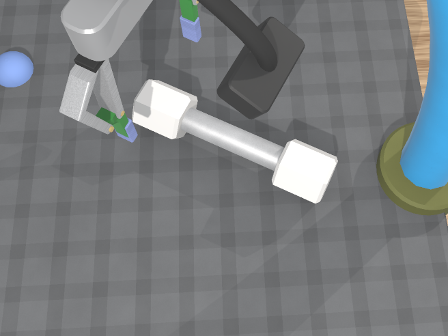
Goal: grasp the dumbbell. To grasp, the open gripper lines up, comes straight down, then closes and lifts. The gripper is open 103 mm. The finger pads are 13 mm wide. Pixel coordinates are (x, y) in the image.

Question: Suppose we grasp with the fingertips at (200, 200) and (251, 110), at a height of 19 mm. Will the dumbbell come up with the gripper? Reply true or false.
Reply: true
